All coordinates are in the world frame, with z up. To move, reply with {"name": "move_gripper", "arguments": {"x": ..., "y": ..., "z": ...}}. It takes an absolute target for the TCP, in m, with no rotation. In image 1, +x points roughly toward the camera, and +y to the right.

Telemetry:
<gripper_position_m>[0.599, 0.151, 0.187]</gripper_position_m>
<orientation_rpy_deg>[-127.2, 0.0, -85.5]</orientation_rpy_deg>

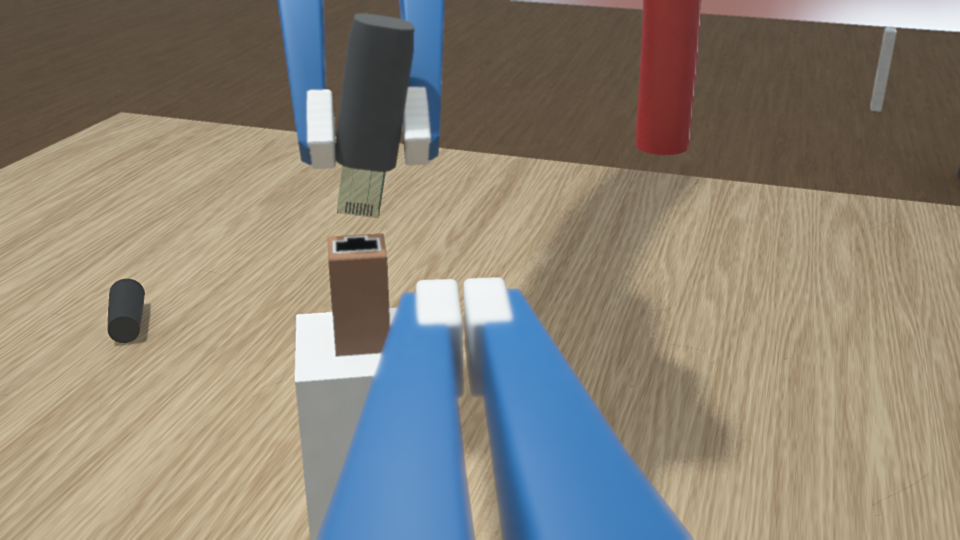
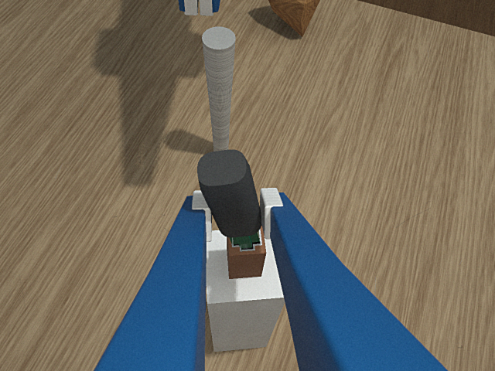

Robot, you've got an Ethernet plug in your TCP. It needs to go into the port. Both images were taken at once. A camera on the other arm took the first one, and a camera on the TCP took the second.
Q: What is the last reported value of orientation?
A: [-127.2, 0.0, -85.5]
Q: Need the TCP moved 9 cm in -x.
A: {"name": "move_gripper", "arguments": {"x": 0.509, "y": 0.151, "z": 0.187}}
